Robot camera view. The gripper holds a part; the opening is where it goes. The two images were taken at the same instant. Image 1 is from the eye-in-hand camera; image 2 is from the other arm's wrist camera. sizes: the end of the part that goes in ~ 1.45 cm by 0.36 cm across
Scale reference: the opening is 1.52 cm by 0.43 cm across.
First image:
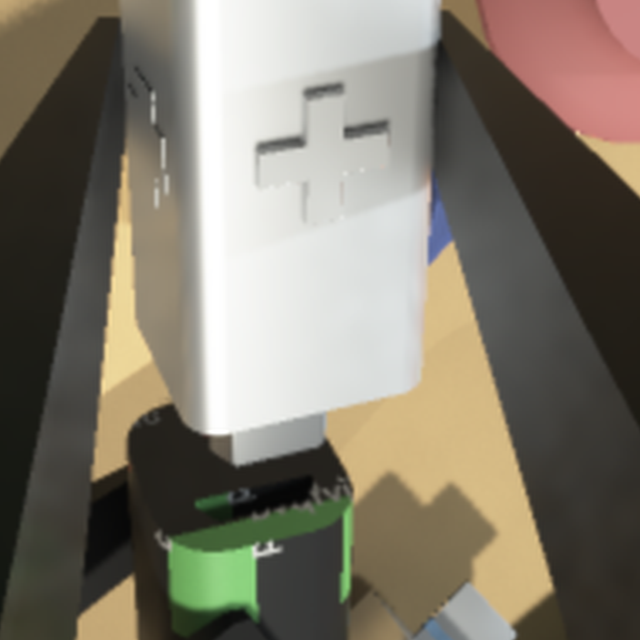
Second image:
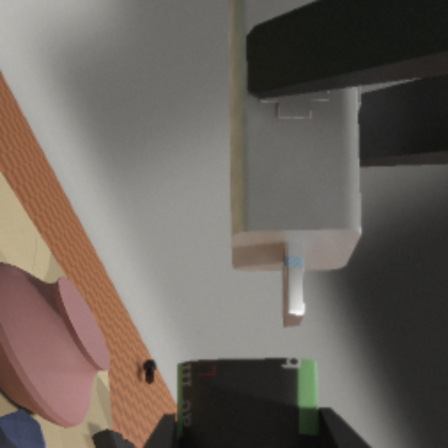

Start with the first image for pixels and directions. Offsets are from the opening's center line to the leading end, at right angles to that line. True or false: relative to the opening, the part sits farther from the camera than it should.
False
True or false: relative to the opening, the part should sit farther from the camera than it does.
True
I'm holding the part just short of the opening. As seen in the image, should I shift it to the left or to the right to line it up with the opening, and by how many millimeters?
To the left, 1.8 mm
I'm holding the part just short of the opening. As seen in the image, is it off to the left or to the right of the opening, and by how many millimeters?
To the right, 1.8 mm
